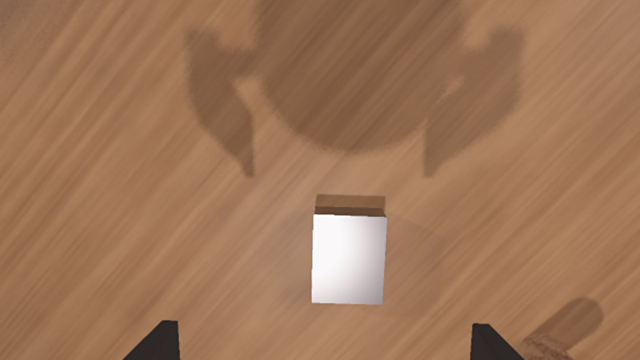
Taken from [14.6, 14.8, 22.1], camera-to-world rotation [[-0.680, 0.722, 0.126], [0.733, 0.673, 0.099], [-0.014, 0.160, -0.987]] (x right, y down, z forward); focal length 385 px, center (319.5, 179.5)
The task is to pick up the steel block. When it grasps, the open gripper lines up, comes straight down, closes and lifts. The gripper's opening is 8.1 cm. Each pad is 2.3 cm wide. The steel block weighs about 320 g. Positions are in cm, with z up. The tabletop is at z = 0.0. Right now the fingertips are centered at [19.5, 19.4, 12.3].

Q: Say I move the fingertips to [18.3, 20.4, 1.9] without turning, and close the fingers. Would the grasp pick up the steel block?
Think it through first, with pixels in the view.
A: Open fingertips: [279, 237] and [428, 238]
Their height above the table: 1.9 cm
Way in: clear.
The fingers overlap it by 0.3 cm from their tips.
Width at the pads: 3.9 cm
Once gripped, the pads press on it head-on.
Weight: about 320 g
Center of mass: [347, 253], 1.2 cm horizontally from the middle of where it's gripped
The pads can hold that.
Answer: Yes

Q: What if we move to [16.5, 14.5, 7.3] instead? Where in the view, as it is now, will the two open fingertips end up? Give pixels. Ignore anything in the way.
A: [179, 149] and [389, 150]
